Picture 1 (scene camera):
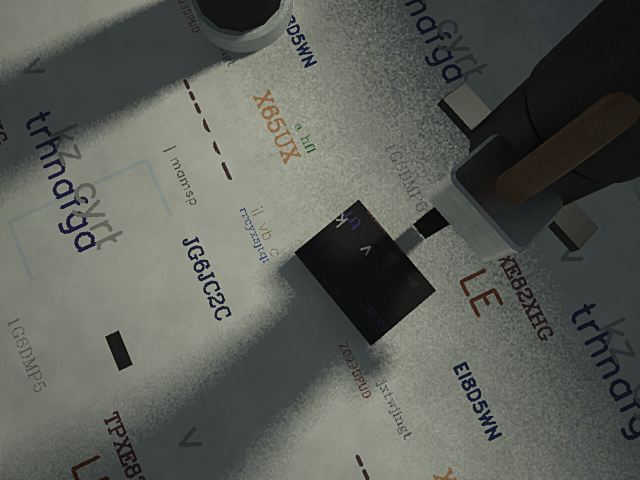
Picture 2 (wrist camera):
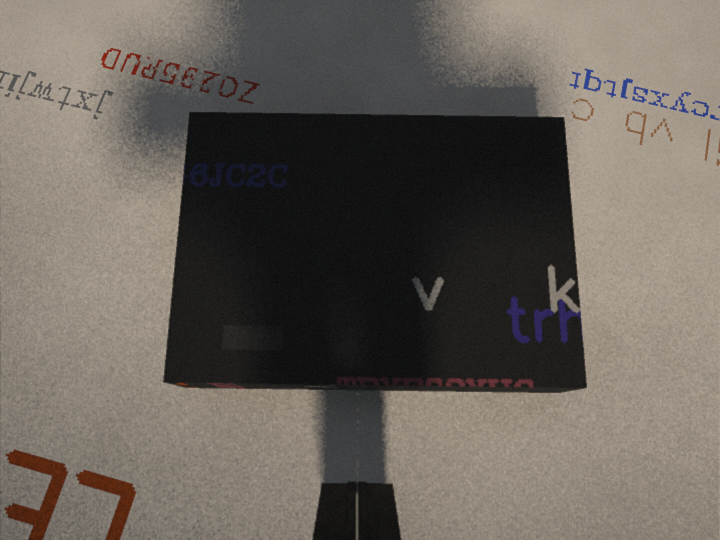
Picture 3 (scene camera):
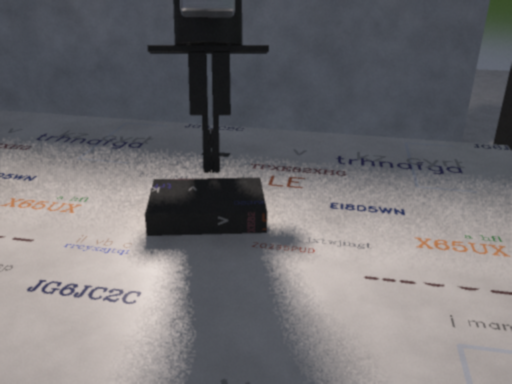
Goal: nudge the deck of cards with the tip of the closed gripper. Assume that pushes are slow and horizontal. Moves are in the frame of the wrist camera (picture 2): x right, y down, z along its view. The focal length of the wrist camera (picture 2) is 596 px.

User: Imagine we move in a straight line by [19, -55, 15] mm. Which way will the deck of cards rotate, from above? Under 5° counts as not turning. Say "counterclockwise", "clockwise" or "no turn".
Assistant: counterclockwise

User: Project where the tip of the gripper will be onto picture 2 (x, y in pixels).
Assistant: [435, 268]

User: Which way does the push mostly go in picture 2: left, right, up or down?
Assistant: up

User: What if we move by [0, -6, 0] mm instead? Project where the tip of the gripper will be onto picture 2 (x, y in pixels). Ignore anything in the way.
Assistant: [357, 490]
